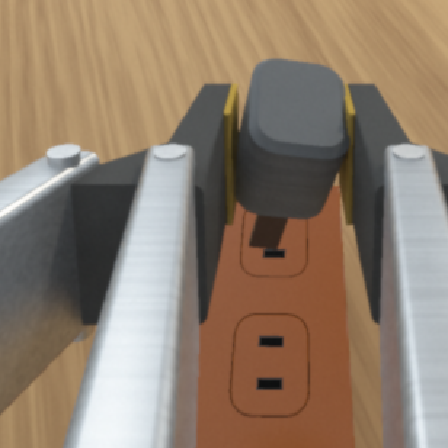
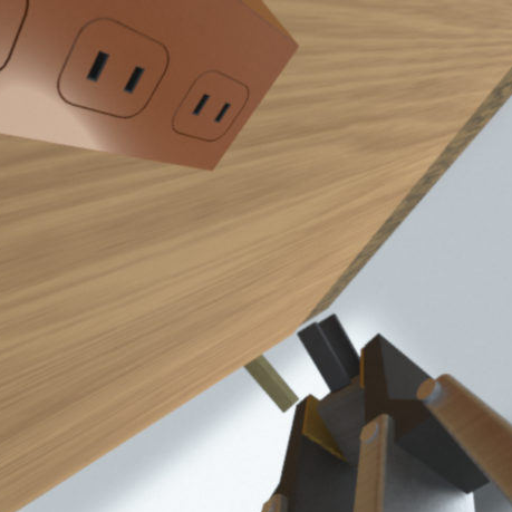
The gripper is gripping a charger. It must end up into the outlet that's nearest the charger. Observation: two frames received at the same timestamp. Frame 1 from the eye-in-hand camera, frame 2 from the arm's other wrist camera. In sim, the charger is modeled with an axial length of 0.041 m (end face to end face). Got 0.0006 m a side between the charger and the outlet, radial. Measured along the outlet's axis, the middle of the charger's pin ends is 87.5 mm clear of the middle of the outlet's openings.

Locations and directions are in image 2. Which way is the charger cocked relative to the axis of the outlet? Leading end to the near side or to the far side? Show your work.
If it were straight, the charger would be seen about 82° from end-on
It's seen about 87° from end-on
Its back end leans 87 - 82 = 5° to the far side, so its leading end points to the near side
Answer: near side

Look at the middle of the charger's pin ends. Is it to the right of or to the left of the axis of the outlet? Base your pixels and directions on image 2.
left

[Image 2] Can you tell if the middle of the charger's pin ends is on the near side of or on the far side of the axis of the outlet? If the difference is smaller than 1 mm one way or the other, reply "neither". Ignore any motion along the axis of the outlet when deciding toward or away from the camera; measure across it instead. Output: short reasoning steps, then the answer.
Image 2: leading end at (316,322), outlet at (116,73)
Image 1: leading end at (263,220), outlet at (270,362)
Let g be the gap along the axis, d the offset away from image 2's camera, and s the offset to the right in image 2
s ≈ -1.9 mm
In image 2 it looks 66.4 mm out along the axis: 0.78 g + 0.62 d = 66.4
In image 1 it looks 28.0 mm out along the axis: 0.36 g + 0.81 d + 0.46 s = 28.0
Solving: g = 87.8 mm, d = -3.4 mm
Answer: near side
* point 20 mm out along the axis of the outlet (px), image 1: (269,334)
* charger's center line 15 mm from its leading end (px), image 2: (343,369)
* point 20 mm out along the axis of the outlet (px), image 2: (164,130)
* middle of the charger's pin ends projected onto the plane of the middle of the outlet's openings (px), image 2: (105,70)
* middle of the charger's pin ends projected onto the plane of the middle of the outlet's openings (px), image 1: (271,374)
